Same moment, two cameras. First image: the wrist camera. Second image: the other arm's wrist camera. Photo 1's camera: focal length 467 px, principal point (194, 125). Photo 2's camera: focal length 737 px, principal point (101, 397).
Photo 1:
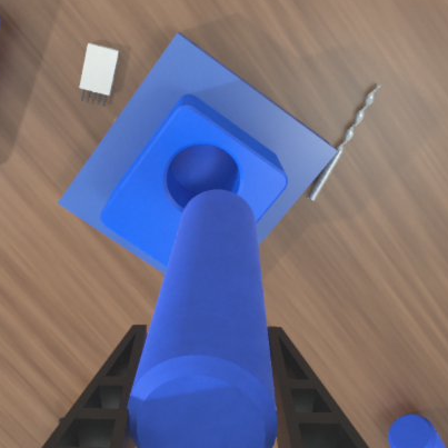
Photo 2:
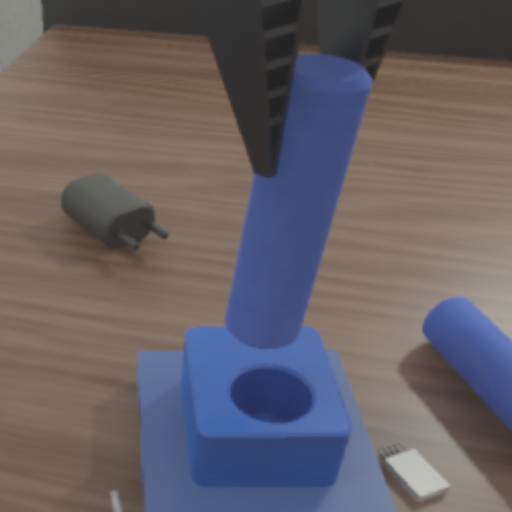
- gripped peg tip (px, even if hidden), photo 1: (218, 222)
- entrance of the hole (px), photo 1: (203, 180)
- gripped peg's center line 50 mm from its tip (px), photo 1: (210, 313)
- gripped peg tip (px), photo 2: (260, 329)
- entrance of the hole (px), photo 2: (271, 392)
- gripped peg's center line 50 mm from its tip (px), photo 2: (296, 184)
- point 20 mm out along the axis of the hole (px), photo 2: (280, 346)
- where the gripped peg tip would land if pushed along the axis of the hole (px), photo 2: (250, 390)
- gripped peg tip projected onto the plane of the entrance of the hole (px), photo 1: (216, 193)
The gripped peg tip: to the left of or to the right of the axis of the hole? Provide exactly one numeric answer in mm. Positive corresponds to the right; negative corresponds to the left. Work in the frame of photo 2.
-7
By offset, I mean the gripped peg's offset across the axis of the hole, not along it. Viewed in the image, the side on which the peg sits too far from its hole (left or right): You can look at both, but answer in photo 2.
Left
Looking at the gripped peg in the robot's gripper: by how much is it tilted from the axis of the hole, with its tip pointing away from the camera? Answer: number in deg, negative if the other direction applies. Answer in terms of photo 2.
-2
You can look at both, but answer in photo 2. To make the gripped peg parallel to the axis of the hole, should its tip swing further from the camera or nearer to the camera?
further
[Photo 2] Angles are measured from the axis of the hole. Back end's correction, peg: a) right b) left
b
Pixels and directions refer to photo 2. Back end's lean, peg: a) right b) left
a
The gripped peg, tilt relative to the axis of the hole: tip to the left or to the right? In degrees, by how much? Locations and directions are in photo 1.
right, 3°
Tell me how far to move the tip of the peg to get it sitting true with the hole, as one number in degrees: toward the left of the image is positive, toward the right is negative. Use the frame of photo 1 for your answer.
3°
